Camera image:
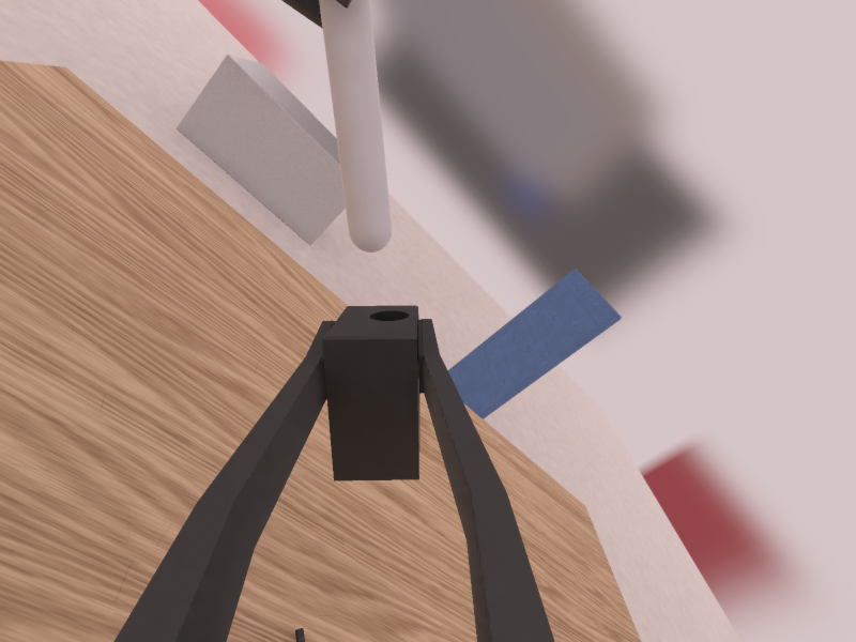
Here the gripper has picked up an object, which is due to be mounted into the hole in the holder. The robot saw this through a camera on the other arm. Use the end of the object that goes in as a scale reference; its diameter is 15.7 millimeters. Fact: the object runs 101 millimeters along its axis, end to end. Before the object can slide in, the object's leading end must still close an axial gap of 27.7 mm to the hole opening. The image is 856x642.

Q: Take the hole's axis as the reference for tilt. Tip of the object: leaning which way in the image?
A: Right
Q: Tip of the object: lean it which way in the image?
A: Left
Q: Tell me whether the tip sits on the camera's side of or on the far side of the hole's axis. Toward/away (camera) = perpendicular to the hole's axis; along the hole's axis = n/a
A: Camera's side
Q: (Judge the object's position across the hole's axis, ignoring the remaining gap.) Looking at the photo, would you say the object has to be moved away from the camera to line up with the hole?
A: Yes
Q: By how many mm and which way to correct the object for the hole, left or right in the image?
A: 6 mm right
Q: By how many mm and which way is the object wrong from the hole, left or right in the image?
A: 6 mm left
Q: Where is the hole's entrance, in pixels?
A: [389, 315]
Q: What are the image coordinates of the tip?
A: [372, 251]
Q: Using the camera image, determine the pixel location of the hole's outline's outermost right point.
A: [409, 315]
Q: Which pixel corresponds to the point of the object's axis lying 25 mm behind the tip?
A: [364, 180]
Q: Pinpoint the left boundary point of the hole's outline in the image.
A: [369, 316]
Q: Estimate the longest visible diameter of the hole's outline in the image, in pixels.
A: 39
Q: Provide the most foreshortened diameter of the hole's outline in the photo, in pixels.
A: 10
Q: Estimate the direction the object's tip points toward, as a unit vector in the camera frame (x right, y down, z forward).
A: [0.07, 0.95, 0.32]
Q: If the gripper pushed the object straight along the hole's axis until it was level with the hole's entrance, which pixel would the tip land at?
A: [376, 323]
